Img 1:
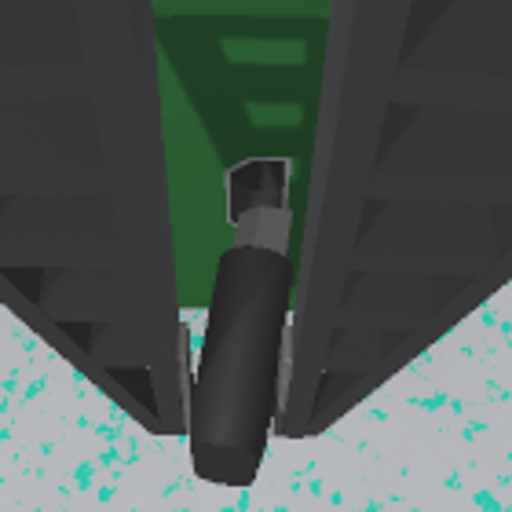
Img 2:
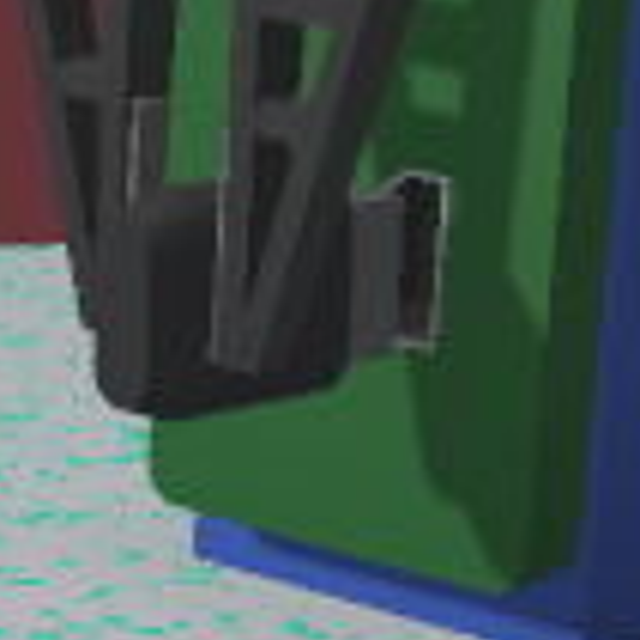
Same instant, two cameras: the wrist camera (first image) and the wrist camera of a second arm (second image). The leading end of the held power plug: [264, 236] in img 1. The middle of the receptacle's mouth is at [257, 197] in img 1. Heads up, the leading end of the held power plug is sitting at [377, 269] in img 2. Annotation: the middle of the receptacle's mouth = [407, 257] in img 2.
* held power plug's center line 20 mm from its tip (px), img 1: [242, 359]
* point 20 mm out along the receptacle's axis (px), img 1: [256, 312]
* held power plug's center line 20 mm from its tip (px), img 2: [237, 293]
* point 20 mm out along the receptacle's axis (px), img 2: [293, 274]
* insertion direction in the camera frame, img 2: [0.51, -0.16, 0.85]
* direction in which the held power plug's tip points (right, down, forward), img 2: [0.63, -0.18, 0.75]
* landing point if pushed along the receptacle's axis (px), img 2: [415, 263]
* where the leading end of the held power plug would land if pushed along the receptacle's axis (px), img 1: [264, 199]
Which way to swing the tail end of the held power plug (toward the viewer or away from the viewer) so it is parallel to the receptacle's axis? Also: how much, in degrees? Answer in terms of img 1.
3° toward
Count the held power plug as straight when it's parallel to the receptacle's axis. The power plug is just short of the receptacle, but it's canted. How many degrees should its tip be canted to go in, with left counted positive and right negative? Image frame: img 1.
+9°
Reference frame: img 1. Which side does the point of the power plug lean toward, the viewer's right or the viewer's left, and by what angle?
The viewer's right, 9°
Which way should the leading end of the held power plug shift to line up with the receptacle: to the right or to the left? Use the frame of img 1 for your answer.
left
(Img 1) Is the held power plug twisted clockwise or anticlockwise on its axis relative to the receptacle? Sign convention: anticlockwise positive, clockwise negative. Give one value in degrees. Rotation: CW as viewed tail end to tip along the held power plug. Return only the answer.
-1
